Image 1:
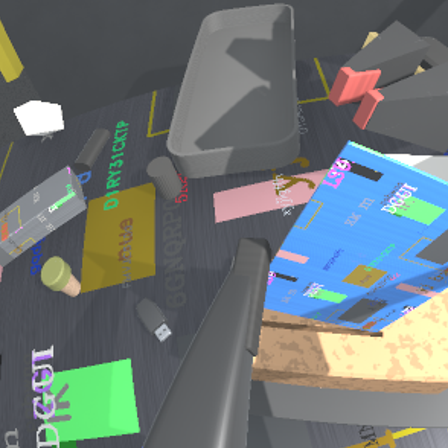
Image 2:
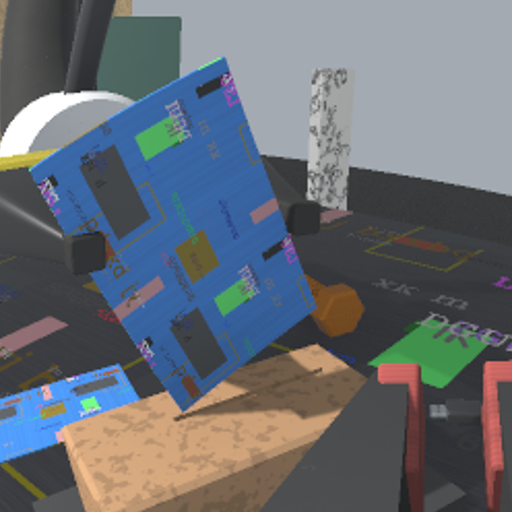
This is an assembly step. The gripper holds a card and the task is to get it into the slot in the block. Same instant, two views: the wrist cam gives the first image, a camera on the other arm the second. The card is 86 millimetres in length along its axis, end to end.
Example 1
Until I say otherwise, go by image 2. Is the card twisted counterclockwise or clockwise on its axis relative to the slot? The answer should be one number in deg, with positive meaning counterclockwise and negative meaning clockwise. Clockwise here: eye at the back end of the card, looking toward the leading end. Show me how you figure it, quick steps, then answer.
Across its leading end, its midline runs from (186,409) to (313,310)
Matched to the slot, that would run from (185,408) to (314,310)
So it's rolled about 1° counterclockwise
Answer: 1

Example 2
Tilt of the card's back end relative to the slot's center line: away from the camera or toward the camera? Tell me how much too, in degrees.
15° toward

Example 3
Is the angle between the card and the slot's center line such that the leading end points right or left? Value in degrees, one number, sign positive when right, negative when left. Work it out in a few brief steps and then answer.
Leading end at (250,357)
50 mm back along its center line: (184,227)
If it were straight, that would be at (245,198)
The difference has a component of 60.2 px left
At about 3.68 px/mm, that's 60.2 / 3.68 = 16.4 mm
Its back end leans asin(16.4 / 50) = 19° that way, so its leading end points right
Answer: 19

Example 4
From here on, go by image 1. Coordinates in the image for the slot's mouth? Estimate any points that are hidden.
(316,328)

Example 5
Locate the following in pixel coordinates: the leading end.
(314,318)

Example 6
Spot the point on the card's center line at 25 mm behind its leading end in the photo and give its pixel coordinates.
(341,294)

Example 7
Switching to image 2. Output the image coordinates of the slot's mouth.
(252,392)

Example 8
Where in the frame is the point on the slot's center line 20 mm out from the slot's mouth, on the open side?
(249,336)

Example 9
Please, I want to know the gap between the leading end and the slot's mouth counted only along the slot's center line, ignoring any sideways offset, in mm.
12.6

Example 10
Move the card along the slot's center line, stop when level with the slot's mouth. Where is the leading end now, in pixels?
(253,392)

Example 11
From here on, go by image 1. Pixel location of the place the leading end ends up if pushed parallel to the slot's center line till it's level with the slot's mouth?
(316,328)
